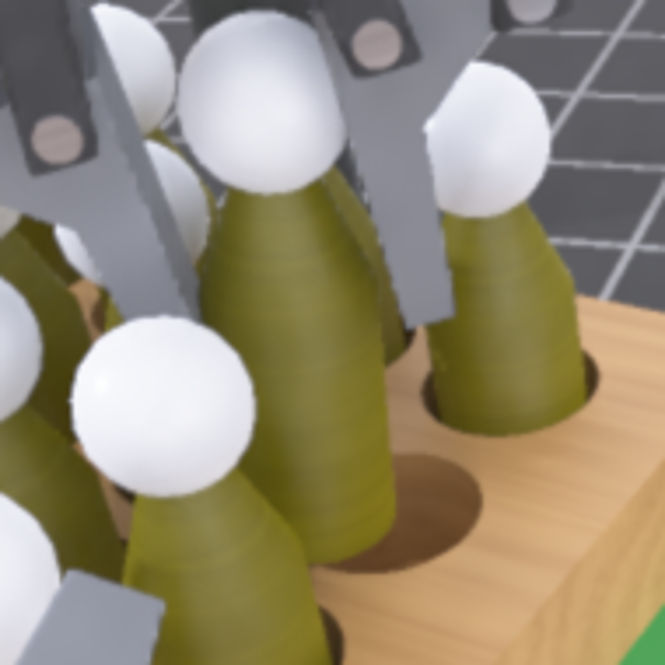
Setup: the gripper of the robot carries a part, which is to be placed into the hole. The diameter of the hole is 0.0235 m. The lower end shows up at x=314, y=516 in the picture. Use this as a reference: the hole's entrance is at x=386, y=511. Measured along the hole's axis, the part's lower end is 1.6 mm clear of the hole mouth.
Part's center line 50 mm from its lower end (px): x=267, y=121
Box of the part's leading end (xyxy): [237, 471, 391, 564]
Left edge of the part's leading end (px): x=237, y=527
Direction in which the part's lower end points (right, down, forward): [0.02, 0.75, 0.66]
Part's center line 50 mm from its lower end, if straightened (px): x=219, y=128
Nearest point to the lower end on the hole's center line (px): x=384, y=500
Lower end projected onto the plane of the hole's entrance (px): x=317, y=526
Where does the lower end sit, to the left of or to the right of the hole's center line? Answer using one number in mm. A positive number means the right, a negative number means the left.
-8.4
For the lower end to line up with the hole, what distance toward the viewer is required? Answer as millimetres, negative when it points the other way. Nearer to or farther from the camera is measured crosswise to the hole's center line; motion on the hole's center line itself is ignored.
-0.1
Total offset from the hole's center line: 8.4 mm
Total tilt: 6°
